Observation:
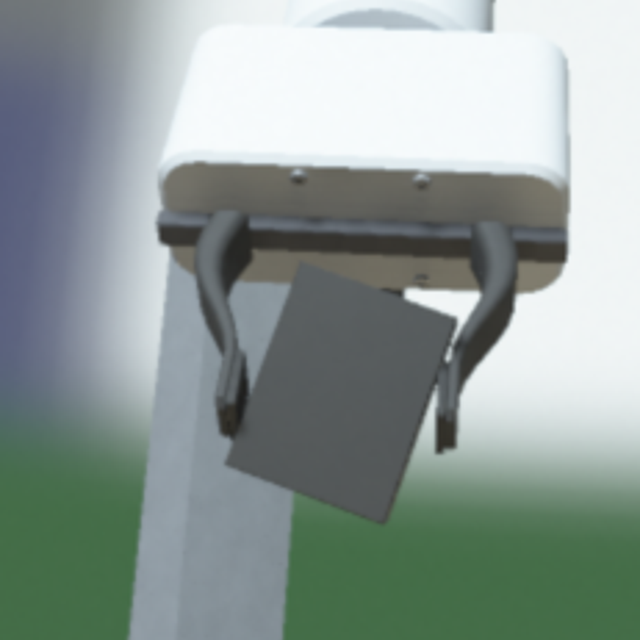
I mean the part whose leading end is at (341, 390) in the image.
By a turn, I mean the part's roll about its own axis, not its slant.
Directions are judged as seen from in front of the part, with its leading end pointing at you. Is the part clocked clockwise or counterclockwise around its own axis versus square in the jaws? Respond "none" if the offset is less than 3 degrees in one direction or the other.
clockwise
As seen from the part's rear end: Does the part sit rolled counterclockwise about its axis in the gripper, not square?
yes
